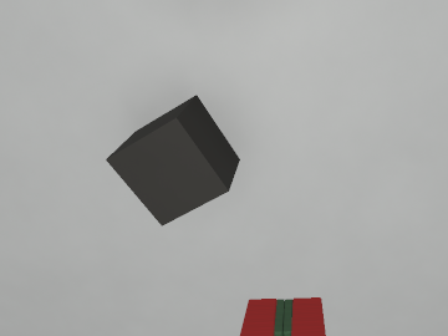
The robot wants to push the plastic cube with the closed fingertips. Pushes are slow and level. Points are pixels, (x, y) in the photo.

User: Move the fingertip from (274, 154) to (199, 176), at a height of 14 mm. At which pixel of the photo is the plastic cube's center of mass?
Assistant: (179, 159)

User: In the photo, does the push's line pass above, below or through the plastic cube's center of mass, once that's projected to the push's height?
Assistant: Below it

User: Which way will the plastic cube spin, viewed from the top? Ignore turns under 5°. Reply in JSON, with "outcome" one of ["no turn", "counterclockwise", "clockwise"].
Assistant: {"outcome": "clockwise"}
